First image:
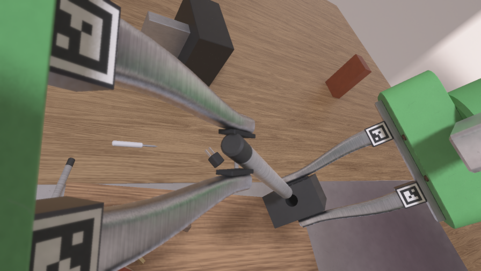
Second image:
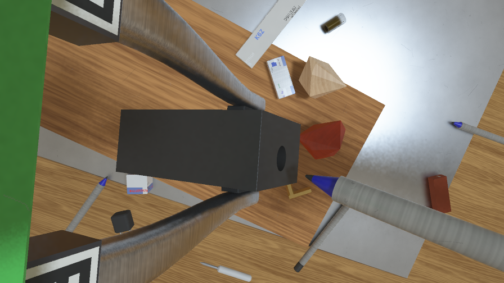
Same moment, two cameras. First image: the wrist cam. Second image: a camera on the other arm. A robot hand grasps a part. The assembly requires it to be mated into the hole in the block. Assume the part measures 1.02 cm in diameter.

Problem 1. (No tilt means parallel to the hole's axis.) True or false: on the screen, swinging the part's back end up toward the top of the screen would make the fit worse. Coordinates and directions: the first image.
True

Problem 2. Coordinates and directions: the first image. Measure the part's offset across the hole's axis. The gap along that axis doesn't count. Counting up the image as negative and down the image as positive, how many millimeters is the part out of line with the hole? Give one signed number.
-6.5 mm
